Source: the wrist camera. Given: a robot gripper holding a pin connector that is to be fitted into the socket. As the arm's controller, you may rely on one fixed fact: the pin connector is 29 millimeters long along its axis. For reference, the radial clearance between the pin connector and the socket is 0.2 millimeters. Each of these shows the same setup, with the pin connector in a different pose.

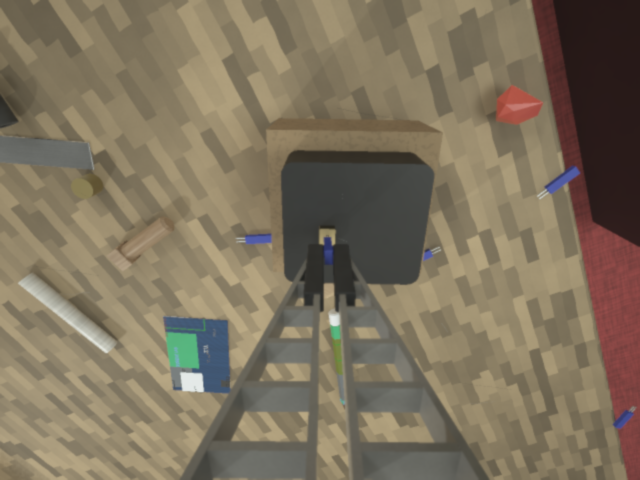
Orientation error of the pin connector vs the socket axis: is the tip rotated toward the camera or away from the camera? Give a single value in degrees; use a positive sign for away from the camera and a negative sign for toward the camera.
9.4
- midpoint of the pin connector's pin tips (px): [327, 238]
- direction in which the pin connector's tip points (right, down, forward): [0.00, -0.27, 0.96]
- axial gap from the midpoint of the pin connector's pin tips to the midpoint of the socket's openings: 0 mm

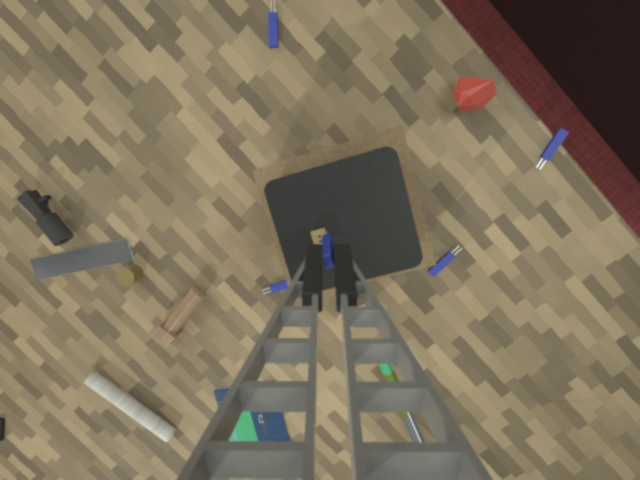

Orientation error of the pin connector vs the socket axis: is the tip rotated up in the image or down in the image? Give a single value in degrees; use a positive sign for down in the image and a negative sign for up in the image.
-14.8
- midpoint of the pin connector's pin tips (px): [327, 232]
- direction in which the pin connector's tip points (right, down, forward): [0.01, -0.42, 0.91]

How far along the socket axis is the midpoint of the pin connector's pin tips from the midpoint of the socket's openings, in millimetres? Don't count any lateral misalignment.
Unclear from nearly end-on: probably 0 to 19 mm. A look from the side would help.

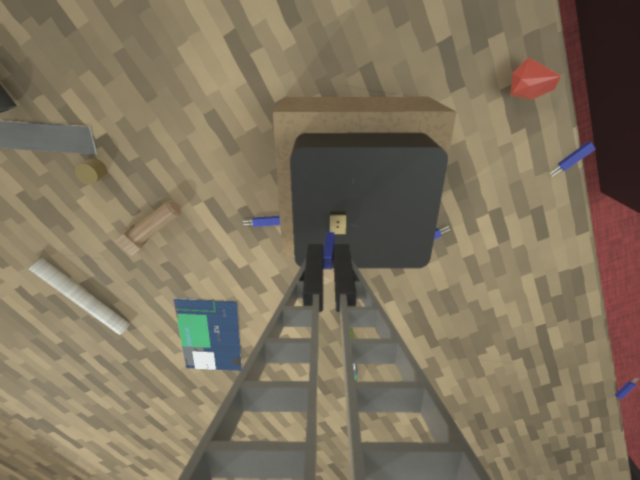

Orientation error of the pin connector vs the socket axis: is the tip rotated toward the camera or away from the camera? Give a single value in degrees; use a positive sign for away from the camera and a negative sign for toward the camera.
-0.2
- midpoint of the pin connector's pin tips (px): [331, 229]
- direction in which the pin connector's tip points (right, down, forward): [0.09, -0.50, 0.86]
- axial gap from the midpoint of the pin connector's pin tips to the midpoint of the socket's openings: 2 mm

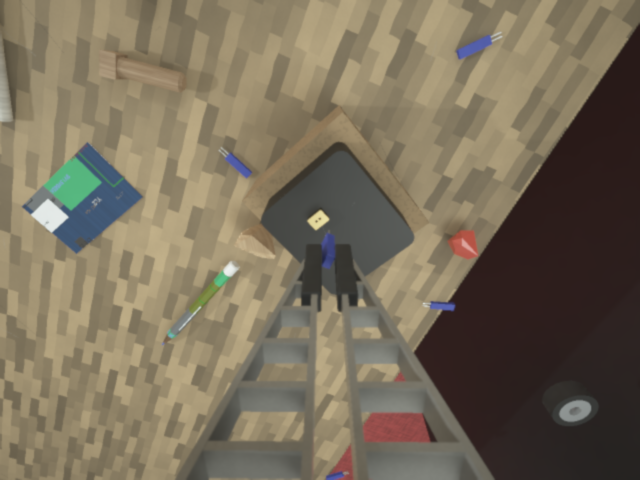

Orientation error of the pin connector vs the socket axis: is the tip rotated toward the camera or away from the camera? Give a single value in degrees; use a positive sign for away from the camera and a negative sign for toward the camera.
0.0
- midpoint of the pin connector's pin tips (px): [327, 232]
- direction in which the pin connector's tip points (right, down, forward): [0.01, -0.42, 0.91]
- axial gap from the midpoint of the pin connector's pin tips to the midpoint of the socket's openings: 29 mm

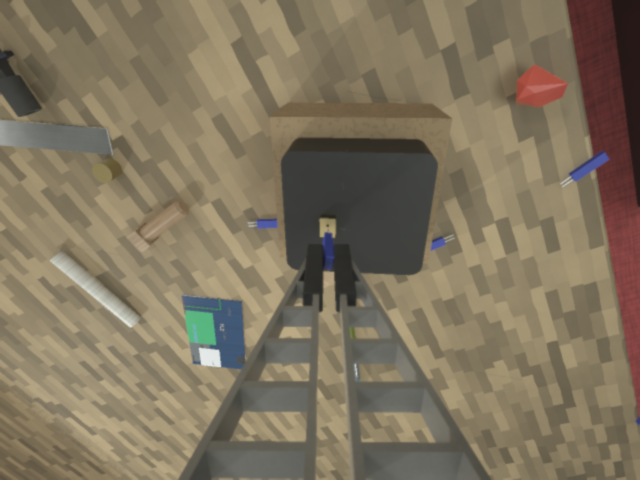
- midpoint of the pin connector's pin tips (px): [326, 230]
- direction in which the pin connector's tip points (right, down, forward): [-0.01, -0.48, 0.88]
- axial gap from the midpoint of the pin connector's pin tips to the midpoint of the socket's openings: 2 mm

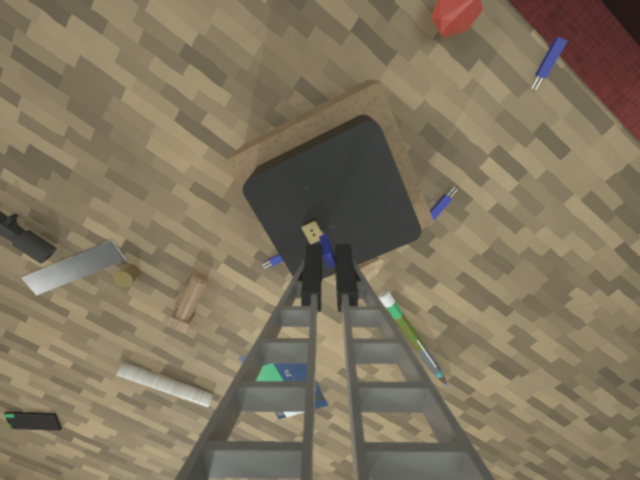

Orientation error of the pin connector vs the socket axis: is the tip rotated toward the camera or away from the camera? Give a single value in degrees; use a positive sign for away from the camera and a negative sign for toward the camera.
2.2
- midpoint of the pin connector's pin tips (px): [323, 234]
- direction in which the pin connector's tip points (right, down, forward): [-0.09, -0.39, 0.92]
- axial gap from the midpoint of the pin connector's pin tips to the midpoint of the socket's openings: 2 mm

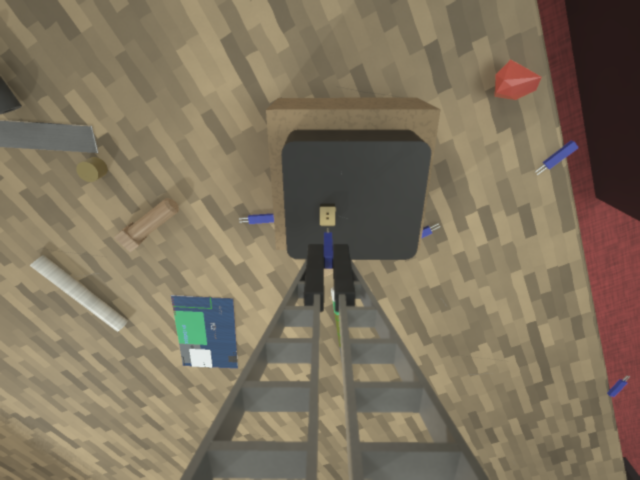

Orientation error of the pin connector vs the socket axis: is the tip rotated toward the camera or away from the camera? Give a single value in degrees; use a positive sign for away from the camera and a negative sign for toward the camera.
0.0
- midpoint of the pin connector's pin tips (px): [327, 230]
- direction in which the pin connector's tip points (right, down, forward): [0.01, -0.47, 0.88]
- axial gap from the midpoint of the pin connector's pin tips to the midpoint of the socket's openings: 10 mm
